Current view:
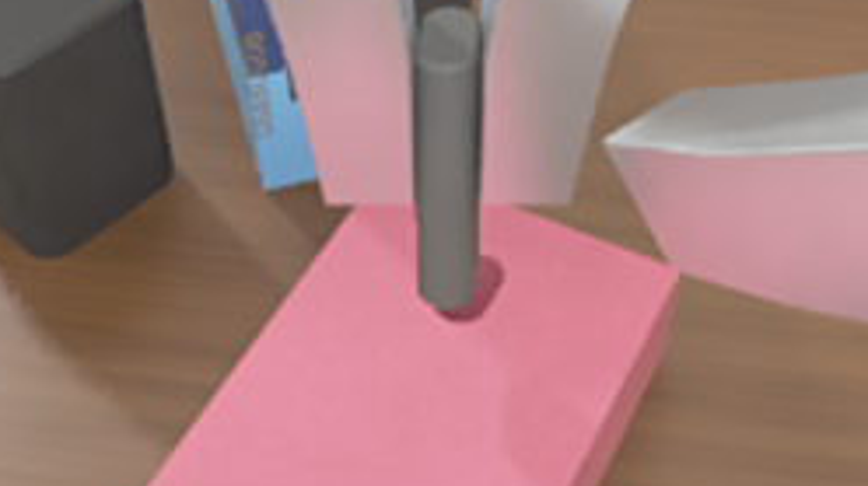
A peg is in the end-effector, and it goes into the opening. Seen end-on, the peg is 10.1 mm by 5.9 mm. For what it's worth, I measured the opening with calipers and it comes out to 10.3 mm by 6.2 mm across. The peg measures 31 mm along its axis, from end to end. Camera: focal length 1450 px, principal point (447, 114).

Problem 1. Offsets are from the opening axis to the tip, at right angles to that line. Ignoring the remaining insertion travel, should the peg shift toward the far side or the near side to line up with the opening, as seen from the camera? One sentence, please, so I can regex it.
It should shift toward the far side.
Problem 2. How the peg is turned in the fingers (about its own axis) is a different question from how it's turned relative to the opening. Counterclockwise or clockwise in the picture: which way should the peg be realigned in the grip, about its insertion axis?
counterclockwise
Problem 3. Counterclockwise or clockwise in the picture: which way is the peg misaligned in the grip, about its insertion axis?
clockwise
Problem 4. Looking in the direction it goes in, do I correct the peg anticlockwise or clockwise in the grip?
anticlockwise
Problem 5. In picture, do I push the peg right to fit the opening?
Yes
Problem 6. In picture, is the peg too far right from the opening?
No
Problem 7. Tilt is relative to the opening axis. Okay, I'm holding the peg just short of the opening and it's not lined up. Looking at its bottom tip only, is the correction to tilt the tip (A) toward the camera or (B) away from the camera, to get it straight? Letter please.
B
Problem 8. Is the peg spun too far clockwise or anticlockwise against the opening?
anticlockwise
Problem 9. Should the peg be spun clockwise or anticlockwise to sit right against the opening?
clockwise
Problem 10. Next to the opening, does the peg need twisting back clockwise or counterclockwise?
clockwise
